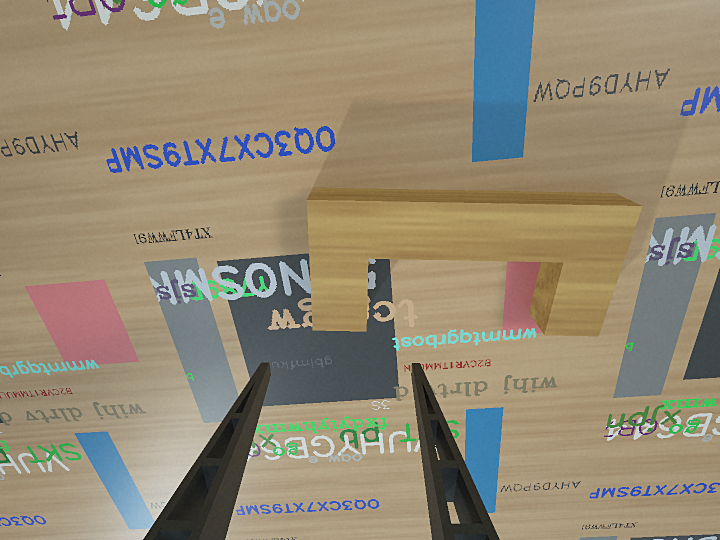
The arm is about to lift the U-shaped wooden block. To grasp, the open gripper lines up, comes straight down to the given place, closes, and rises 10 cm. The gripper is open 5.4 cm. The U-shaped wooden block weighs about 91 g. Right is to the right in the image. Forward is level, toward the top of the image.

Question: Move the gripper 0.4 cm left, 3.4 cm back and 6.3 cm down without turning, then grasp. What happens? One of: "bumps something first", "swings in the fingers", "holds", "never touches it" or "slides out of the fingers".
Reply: never touches it
